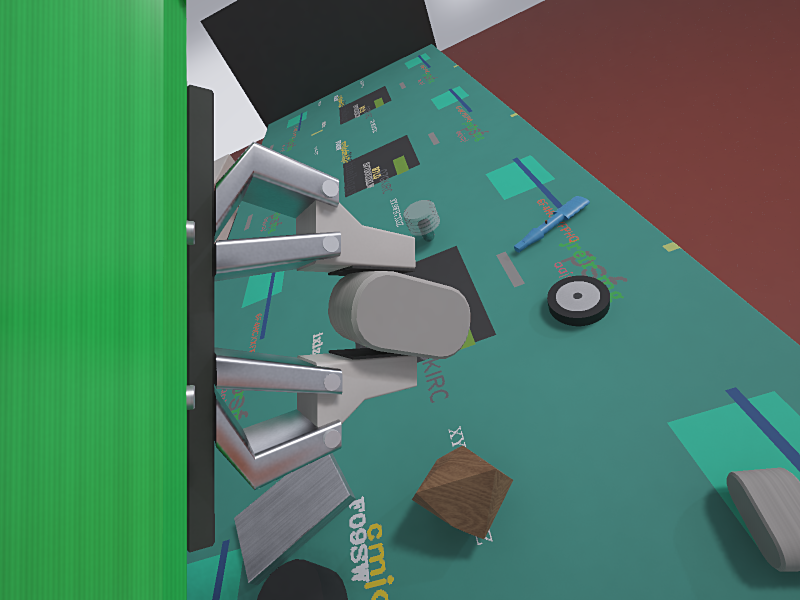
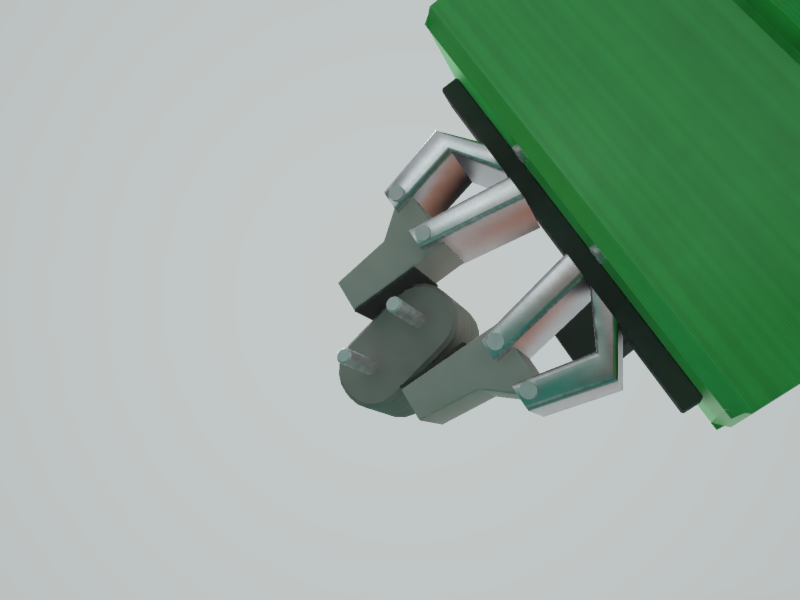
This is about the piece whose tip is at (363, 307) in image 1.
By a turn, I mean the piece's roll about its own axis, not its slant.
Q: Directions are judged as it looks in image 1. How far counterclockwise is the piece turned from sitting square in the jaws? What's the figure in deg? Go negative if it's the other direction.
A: -11
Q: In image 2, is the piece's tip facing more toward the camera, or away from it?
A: toward
